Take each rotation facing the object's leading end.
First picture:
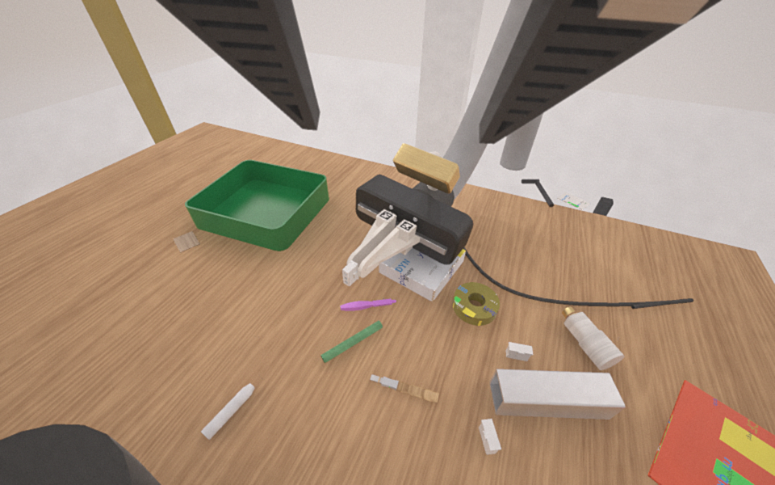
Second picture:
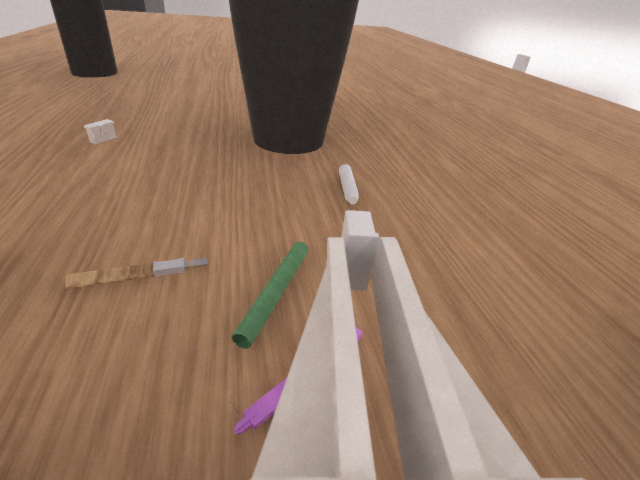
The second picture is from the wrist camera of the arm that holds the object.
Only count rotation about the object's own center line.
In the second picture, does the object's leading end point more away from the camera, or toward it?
Away

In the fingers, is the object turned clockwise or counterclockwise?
Counterclockwise
